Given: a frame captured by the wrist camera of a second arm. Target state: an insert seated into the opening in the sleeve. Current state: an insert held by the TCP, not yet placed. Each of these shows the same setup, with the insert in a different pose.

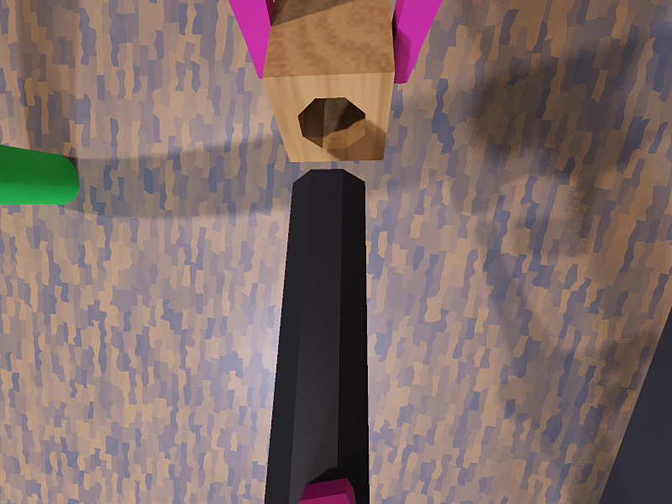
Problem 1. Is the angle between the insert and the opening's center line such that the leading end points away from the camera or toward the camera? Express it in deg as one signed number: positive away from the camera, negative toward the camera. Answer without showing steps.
0
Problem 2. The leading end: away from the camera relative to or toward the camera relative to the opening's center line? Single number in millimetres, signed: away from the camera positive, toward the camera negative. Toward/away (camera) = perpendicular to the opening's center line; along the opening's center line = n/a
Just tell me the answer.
0.2
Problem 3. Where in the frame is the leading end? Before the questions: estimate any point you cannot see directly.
(329, 190)
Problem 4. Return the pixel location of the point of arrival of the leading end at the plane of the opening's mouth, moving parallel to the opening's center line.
(332, 126)
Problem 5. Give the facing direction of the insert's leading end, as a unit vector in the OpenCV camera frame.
[0.02, -0.93, 0.36]

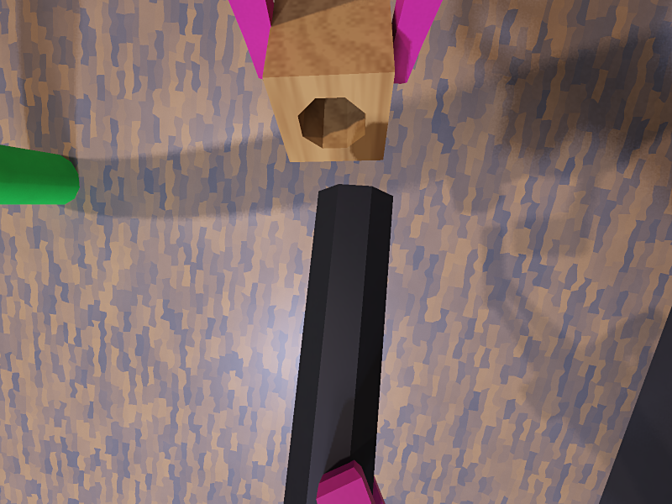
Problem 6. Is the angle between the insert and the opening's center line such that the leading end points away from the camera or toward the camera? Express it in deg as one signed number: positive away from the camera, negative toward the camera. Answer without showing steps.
-12
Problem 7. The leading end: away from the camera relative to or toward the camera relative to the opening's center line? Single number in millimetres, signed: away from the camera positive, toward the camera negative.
-0.6
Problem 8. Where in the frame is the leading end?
(355, 198)
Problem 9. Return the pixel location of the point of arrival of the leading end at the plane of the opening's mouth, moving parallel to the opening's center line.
(355, 124)
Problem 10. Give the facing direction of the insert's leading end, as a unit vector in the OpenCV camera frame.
[0.10, -0.98, 0.16]

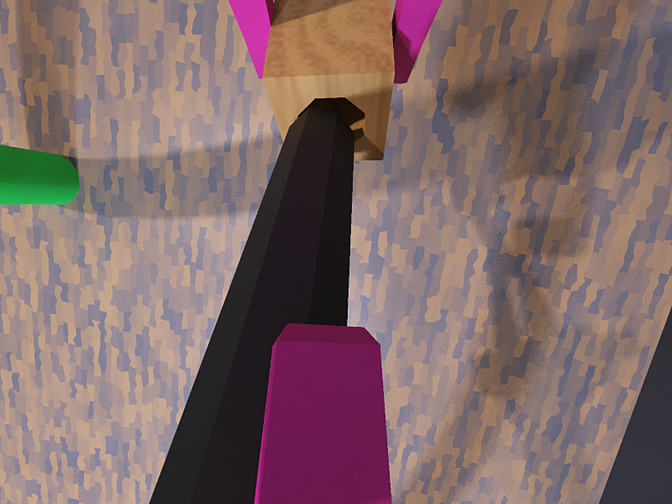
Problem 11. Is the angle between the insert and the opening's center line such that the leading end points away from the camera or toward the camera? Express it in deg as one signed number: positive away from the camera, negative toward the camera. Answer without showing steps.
21
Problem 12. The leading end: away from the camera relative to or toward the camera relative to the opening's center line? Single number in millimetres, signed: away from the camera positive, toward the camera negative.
1.4
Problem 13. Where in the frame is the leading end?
(321, 142)
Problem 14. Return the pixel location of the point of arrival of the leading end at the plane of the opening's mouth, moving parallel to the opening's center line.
(322, 129)
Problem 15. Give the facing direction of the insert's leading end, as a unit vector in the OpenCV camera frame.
[0.06, -0.74, 0.67]

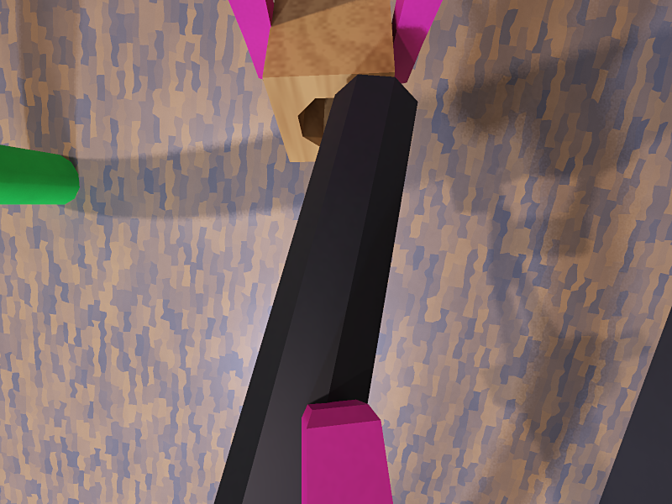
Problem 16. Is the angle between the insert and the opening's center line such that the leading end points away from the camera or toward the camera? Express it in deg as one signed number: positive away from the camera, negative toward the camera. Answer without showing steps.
0
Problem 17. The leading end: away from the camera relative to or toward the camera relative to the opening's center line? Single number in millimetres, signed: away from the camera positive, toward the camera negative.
-12.1
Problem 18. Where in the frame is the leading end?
(374, 111)
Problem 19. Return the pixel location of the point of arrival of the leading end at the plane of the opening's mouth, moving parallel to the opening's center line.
(373, 81)
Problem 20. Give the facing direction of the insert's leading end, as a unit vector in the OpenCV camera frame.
[0.22, -0.92, 0.33]

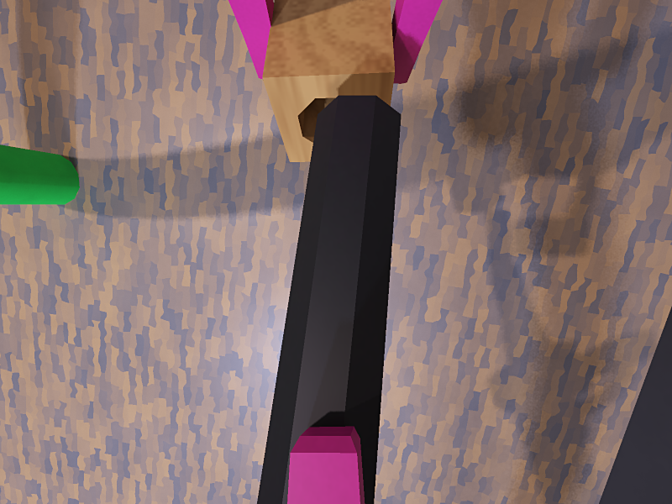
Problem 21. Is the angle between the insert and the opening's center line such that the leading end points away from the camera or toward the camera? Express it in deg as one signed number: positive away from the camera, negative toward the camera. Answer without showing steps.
-6
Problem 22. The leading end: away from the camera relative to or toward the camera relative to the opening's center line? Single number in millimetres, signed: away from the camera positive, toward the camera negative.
-11.5
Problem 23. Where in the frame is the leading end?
(359, 126)
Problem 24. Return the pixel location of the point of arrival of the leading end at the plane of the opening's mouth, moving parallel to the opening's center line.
(359, 84)
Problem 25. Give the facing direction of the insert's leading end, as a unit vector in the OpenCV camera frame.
[0.12, -0.96, 0.25]

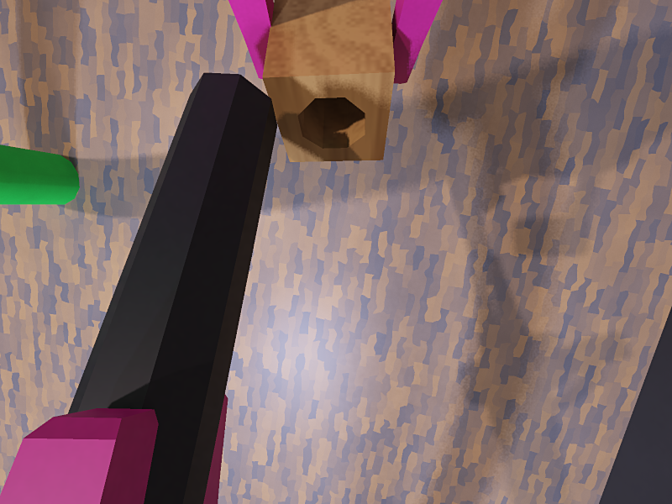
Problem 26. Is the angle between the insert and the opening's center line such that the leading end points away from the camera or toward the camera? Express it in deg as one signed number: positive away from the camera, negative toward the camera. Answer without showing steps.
2
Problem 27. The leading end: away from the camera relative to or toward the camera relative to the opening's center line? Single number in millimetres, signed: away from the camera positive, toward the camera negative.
-7.4
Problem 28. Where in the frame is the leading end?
(235, 110)
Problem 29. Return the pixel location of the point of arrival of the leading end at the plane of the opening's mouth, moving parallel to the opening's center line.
(241, 81)
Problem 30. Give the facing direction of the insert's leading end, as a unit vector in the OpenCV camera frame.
[0.06, -0.91, 0.40]

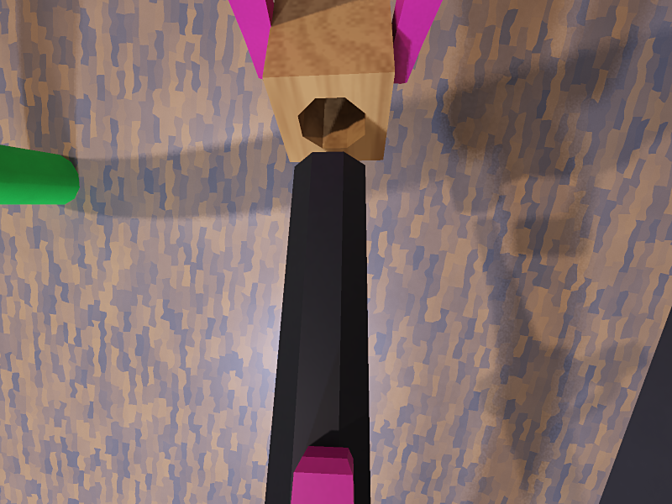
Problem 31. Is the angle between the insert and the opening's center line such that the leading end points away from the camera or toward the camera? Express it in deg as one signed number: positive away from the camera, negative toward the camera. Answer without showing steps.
0
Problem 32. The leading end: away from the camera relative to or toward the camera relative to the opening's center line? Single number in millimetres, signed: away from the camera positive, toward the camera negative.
0.0
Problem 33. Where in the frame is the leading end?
(330, 174)
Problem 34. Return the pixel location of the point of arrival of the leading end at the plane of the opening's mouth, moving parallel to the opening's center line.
(332, 125)
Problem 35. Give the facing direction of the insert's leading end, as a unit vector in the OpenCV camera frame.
[0.02, -0.93, 0.36]

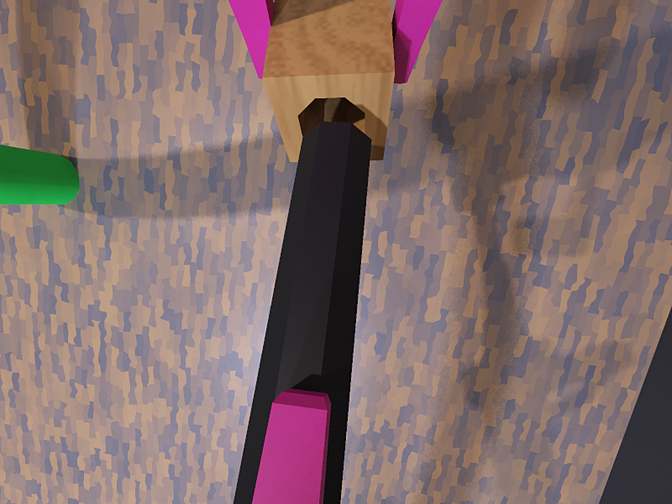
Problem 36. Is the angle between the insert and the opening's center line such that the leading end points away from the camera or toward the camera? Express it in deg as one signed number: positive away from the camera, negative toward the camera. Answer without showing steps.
-1
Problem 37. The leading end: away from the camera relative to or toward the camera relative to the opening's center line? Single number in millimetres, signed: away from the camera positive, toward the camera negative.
-0.9
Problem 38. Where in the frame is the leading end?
(337, 147)
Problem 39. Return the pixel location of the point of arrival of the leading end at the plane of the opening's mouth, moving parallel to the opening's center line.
(338, 123)
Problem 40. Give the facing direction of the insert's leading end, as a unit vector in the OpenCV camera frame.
[0.11, -0.93, 0.35]
